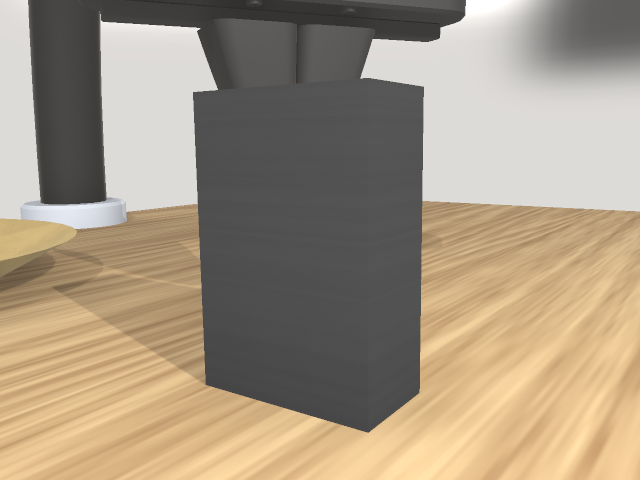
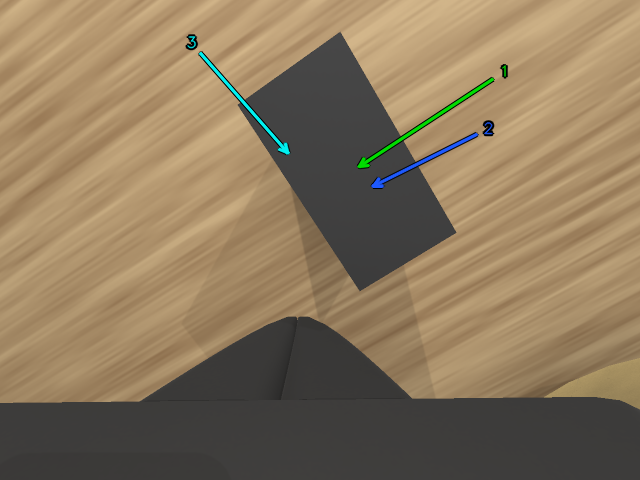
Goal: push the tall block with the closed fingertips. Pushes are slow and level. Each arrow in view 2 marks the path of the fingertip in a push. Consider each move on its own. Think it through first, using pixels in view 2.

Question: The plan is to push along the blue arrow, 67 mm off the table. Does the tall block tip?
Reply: Center of mass: (341, 173)
Path: (476, 134) to (373, 186)
The push is 67 mm up, and the edge of the base is 17 mm past the center of mass.
Tipping takes table friction over about 0.3, and most tables have more.
Answer: Yes.

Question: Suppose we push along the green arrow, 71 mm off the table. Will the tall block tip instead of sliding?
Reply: Center of mass: (341, 173)
Path: (492, 79) to (359, 166)
The push is 71 mm up, and the edge of the base is 14 mm past the center of mass.
Tipping takes table friction over about 0.2, and most tables have more.
Answer: Yes.
